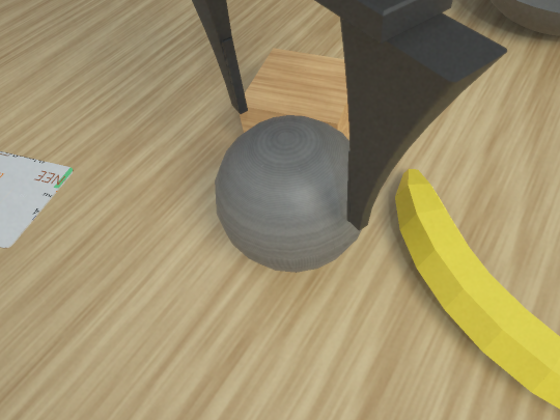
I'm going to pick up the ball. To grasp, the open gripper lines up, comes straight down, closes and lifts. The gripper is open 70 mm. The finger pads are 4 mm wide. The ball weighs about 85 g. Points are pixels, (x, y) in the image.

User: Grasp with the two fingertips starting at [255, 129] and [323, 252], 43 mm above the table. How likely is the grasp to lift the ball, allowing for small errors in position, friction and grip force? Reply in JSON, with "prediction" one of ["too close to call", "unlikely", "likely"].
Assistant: {"prediction": "too close to call"}
